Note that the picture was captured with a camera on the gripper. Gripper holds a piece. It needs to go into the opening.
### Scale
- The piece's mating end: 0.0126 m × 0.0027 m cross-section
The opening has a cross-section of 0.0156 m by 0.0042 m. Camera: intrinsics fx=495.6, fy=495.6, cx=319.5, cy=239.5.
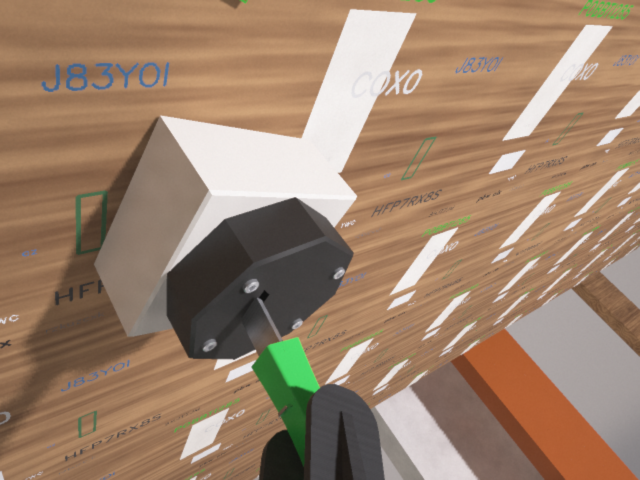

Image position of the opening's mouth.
(257, 304)
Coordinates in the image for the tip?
(251, 307)
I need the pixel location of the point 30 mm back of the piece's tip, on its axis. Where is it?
(295, 393)
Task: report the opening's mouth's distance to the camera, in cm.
15.9 cm
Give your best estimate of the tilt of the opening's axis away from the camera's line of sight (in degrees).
66°
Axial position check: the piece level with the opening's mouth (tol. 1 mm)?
Yes
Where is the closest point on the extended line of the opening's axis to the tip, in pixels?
(258, 306)
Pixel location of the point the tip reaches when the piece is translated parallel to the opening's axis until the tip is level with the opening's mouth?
(251, 306)
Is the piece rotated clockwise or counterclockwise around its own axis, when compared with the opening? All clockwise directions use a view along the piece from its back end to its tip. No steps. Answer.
Counterclockwise
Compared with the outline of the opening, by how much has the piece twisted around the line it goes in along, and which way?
Anticlockwise, 7°.
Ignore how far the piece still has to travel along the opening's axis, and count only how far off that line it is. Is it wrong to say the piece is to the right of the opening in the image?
Yes
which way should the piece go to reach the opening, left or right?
right
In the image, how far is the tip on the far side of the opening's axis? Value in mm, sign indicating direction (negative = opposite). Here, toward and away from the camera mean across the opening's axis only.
-1.9
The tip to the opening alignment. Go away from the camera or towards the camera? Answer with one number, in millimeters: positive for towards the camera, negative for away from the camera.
-1.9
